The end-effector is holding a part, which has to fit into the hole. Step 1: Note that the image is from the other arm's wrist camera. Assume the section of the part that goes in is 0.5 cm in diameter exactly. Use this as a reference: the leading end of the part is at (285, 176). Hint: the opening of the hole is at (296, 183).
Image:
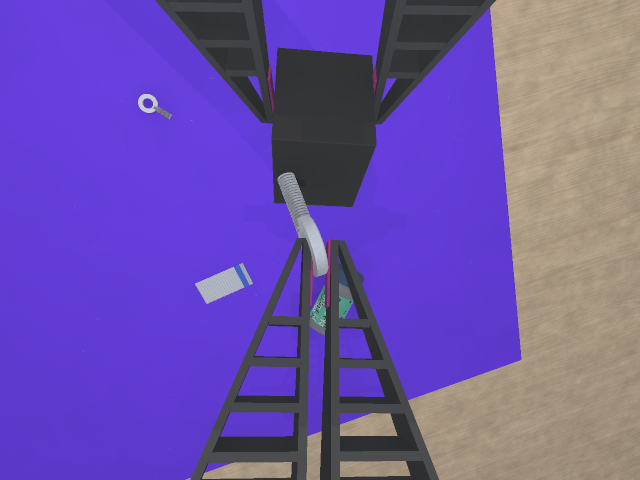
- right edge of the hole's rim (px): (306, 183)
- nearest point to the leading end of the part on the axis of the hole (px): (295, 188)
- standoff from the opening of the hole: 1.7 mm

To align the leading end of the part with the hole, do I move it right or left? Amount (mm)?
right, 3.0 mm
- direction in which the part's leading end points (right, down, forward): [-0.35, -0.89, 0.28]
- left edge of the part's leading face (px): (277, 179)
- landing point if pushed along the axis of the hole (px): (285, 171)
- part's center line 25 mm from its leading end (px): (317, 260)

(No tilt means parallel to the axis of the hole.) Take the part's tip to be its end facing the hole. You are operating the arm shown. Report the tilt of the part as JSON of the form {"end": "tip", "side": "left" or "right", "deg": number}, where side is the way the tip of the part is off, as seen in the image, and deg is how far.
{"end": "tip", "side": "left", "deg": 21}

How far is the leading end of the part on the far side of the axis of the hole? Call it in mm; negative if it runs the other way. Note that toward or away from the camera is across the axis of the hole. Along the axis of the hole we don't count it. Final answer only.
-6.4
